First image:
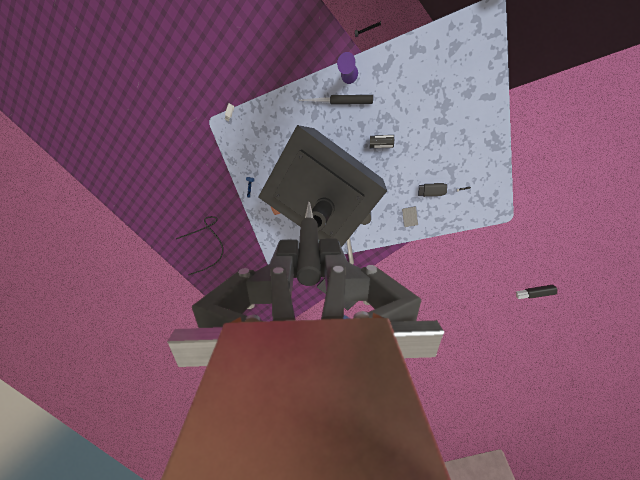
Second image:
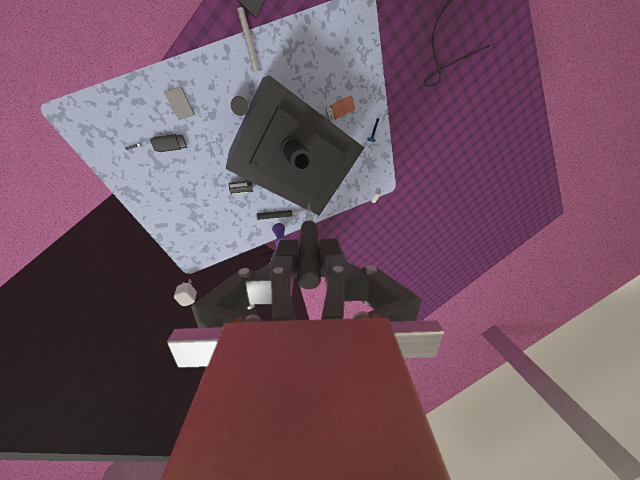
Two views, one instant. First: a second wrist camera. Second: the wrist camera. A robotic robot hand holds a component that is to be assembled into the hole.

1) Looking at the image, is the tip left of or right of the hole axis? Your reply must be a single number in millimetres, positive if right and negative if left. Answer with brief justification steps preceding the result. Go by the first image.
Tip at (309, 202), hole at (315, 221)
Gap along the axis ≈ 33.9 mm
Pushed straight in, it lands at (316, 194)
Its miss has a component of 1.3 px right
Scale that way ≈ 0.94 px/mm
Offset = 1.3 / 0.94 = 1.4 mm
Answer: 1.4
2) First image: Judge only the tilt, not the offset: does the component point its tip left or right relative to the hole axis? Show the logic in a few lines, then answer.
Tip at (309, 202)
50 mm back along its center line: (309, 225)
If it were straight, that would be at (292, 219)
The difference has a component of 15.4 px right
At about 1.37 px/mm, that's 15.4 / 1.37 = 11.2 mm
Its back end leans asin(11.2 / 50) = 13° that way, so its tip points left
Answer: Left
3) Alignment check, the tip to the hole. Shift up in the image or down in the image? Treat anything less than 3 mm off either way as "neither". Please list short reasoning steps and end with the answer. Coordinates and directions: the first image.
Tip at (309, 202), hole at (315, 221)
Gap along the axis ≈ 33.9 mm
Pushed straight in, it lands at (316, 194)
Its miss has a component of 27.3 px up in the image
Scale that way ≈ 0.93 px/mm
Offset = 27.3 / 0.93 = 29.4 mm
Answer: Down
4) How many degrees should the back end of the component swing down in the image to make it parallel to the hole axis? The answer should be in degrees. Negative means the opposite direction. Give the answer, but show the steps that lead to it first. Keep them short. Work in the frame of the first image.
Tip at (309, 202)
50 mm back along its center line: (309, 225)
If it were straight, that would be at (292, 219)
The difference has a component of 5.8 px down in the image
At about 1.35 px/mm, that's 5.8 / 1.35 = 4.3 mm
Its back end leans asin(4.3 / 50) = 5° that way, so its tip points up in the image
Answer: -5
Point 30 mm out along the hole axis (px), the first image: (309, 231)
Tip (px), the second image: (309, 204)
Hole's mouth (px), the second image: (302, 161)
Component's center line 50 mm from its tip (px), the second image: (309, 228)
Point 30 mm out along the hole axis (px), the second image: (309, 170)
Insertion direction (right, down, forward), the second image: [-0.26, -0.52, 0.81]
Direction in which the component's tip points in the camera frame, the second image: [-0.04, -0.47, 0.88]
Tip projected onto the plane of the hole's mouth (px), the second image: (301, 191)
